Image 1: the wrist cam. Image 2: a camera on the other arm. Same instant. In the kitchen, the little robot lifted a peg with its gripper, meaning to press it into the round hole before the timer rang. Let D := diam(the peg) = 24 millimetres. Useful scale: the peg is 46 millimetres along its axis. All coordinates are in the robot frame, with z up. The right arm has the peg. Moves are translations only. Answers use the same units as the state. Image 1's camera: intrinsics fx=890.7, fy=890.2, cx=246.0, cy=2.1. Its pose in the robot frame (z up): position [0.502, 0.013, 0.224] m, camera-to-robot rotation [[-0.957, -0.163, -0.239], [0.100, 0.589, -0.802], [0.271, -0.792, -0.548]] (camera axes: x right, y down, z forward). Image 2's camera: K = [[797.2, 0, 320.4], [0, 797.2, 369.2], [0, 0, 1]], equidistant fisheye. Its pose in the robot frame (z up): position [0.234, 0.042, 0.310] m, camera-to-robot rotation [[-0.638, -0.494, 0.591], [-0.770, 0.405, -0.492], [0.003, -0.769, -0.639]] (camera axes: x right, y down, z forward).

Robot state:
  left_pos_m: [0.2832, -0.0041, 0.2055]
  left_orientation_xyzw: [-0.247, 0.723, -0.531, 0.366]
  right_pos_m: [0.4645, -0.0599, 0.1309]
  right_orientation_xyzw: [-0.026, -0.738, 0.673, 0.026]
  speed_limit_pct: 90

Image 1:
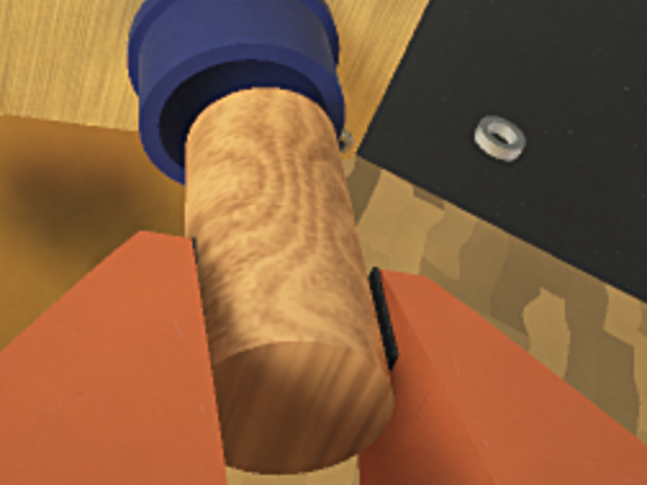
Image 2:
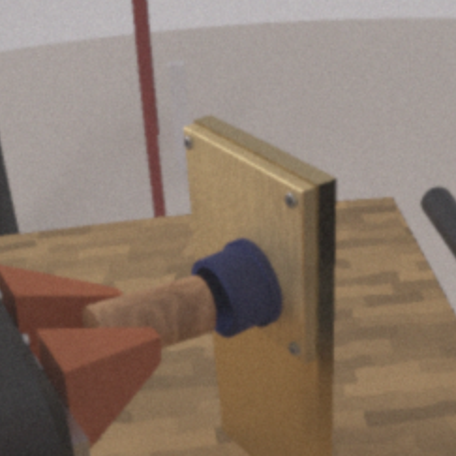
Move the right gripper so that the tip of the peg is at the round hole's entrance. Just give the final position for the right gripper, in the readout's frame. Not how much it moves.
[0.4664, -0.0668, 0.1294]
